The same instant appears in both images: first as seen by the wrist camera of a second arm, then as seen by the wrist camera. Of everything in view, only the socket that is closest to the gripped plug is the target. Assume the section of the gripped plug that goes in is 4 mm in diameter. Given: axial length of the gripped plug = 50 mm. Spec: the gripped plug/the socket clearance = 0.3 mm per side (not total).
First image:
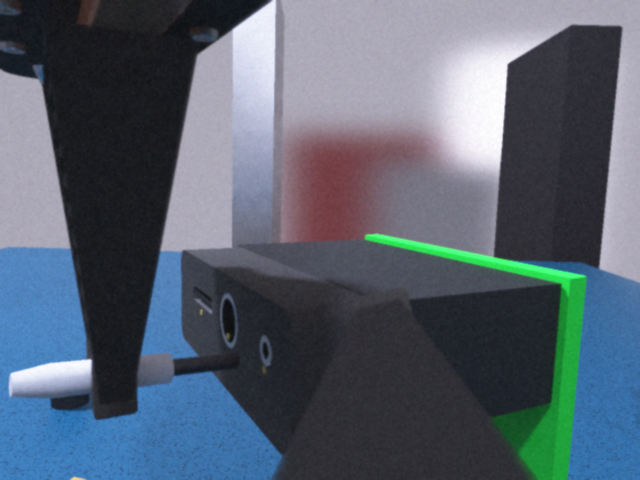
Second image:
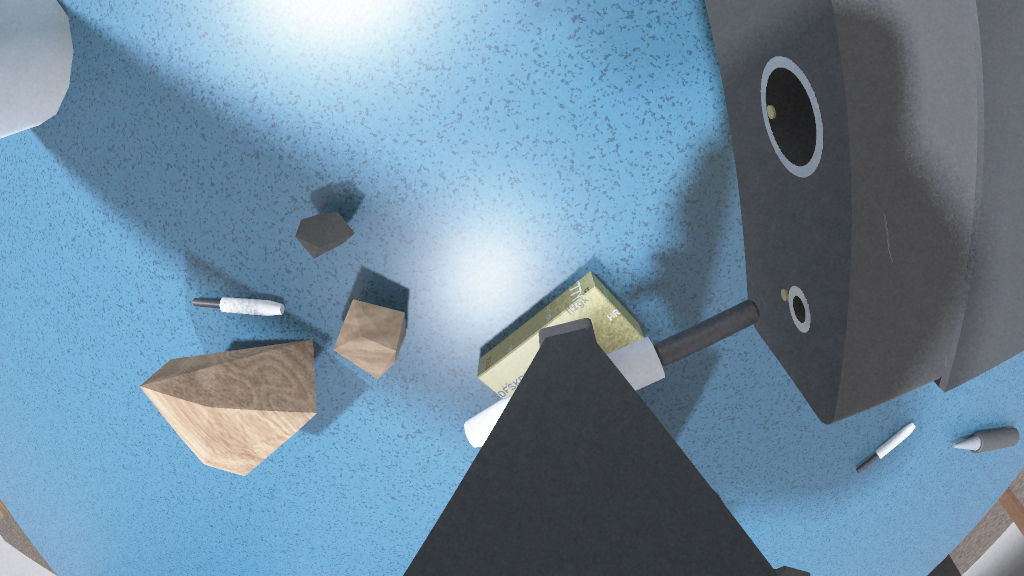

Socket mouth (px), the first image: [265, 350]
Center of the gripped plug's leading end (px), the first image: [237, 360]
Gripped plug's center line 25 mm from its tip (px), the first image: [138, 371]
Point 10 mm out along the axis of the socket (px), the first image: [228, 355]
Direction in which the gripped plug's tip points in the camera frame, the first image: [0.81, 0.03, 0.59]
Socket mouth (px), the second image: [799, 309]
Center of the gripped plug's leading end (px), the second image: [755, 309]
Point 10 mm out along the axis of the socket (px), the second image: [744, 325]
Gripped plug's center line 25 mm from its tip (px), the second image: [615, 375]
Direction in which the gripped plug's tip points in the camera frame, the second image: [0.91, -0.41, -0.12]
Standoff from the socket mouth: 7 mm
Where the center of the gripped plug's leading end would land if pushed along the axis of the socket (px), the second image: [794, 297]
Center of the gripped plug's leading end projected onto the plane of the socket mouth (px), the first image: [264, 356]
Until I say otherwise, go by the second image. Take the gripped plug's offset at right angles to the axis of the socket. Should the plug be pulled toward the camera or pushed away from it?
pulled
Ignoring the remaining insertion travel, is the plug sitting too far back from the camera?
Yes.
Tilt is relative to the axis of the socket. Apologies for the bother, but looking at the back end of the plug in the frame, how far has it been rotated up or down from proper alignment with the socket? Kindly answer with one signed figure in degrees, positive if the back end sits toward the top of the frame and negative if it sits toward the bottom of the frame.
-10°
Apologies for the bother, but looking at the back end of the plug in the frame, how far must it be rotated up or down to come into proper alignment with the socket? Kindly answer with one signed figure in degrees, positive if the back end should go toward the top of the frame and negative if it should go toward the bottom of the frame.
+10°
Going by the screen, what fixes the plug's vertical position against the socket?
Bring it lower
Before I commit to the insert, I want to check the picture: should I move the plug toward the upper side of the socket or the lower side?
Move it toward the lower side in the picture.
